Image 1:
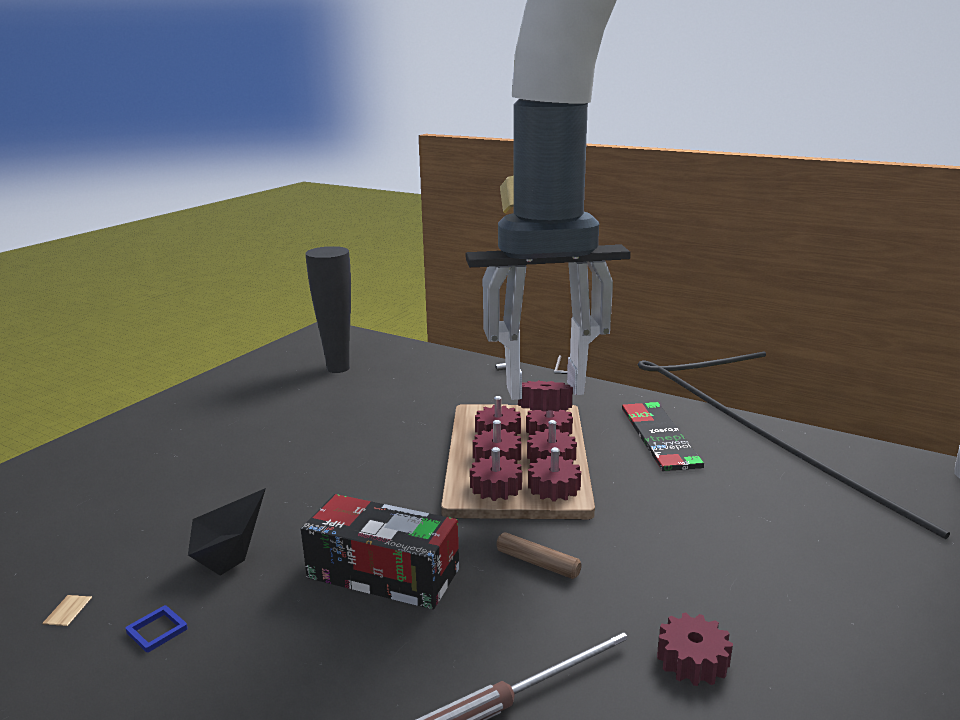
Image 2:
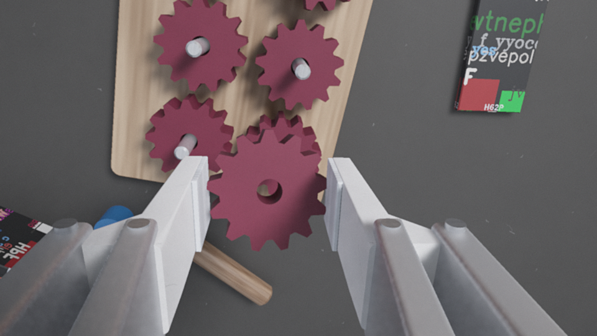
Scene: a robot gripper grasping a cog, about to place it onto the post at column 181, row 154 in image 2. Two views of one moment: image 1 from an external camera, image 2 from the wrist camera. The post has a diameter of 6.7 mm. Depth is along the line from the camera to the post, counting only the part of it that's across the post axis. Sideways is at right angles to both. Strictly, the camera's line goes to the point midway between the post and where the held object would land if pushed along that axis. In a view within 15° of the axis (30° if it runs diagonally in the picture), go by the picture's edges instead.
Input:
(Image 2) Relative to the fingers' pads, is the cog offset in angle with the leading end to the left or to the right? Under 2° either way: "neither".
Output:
left

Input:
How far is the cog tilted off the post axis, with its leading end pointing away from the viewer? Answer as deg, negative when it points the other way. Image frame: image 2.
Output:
15

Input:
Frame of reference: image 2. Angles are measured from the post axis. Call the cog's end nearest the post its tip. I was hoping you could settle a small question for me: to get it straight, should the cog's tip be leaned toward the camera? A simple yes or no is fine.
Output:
Yes
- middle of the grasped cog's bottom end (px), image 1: (544, 405)
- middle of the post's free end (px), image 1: (495, 448)
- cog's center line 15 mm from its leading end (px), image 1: (545, 387)
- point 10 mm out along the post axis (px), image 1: (495, 437)
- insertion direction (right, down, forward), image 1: [0.02, 0.92, 0.39]
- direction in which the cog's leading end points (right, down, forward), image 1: [-0.03, 0.99, 0.14]
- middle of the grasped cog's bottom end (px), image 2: (266, 184)
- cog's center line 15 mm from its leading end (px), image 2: (269, 191)
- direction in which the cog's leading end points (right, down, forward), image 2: [-0.15, -0.11, 0.98]
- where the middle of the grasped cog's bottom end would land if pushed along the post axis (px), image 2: (266, 154)
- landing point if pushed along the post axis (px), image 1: (544, 444)
